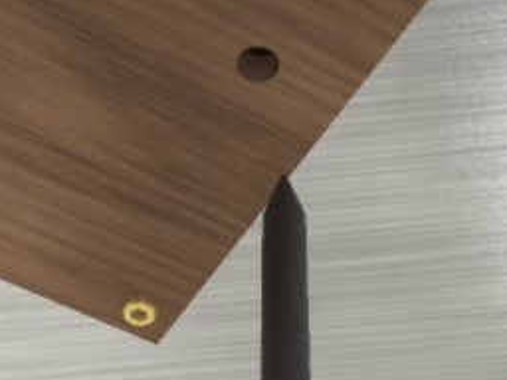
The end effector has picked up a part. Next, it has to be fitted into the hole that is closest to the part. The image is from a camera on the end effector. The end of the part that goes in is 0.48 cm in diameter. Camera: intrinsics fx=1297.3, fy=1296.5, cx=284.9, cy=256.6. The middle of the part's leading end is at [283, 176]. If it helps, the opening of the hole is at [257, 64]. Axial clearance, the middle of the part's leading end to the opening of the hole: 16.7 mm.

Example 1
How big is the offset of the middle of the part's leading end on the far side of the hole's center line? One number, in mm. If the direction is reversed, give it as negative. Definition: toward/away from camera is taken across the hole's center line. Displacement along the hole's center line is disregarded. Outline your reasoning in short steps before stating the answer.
Leading end at [283, 176], hole at [257, 64]
Gap along the axis ≈ 16.7 mm
Pushed straight in, it lands at [288, 89]
Its miss has a component of 22.3 px to the far side
Scale that way ≈ 6.89 px/mm
Offset = 22.3 / 6.89 = 3.2 mm
So: +3.2
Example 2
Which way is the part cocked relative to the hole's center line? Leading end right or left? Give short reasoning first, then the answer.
Leading end at [283, 176]
30 mm back along its center line: [285, 376]
If it were straight, that would be at [274, 376]
The difference has a component of 11.3 px right
At about 10.57 px/mm, that's 11.3 / 10.57 = 1.1 mm
Its tail end leans asin(1.1 / 30) = 2° that way, so its leading end points left
So: left
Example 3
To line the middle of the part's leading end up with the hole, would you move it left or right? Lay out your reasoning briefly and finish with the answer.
Leading end at [283, 176], hole at [257, 64]
Gap along the axis ≈ 16.7 mm
Pushed straight in, it lands at [288, 89]
Its miss has a component of 31.7 px right
Scale that way ≈ 8.32 px/mm
Offset = 31.7 / 8.32 = 3.8 mm
So: left
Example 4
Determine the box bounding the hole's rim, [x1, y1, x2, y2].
[236, 46, 279, 82]
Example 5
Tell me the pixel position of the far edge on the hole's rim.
[256, 82]
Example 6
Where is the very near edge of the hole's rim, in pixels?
[258, 46]
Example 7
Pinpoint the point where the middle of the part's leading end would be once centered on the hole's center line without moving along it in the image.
[251, 151]
